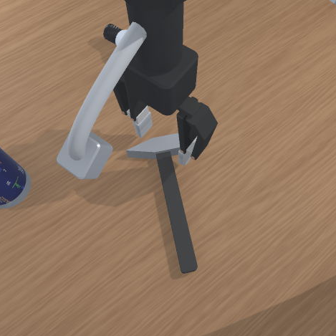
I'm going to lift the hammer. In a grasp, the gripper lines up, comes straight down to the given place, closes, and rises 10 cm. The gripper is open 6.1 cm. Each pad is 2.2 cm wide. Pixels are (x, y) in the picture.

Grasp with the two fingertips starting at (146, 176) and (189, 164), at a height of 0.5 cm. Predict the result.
It's held firmly, and lifts cleanly.
